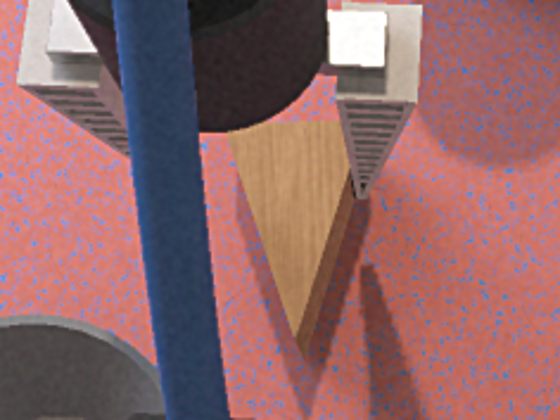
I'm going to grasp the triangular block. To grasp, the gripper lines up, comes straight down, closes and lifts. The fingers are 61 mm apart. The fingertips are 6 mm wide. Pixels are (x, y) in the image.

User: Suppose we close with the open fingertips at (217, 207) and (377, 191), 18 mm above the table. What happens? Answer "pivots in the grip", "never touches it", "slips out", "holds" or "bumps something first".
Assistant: holds
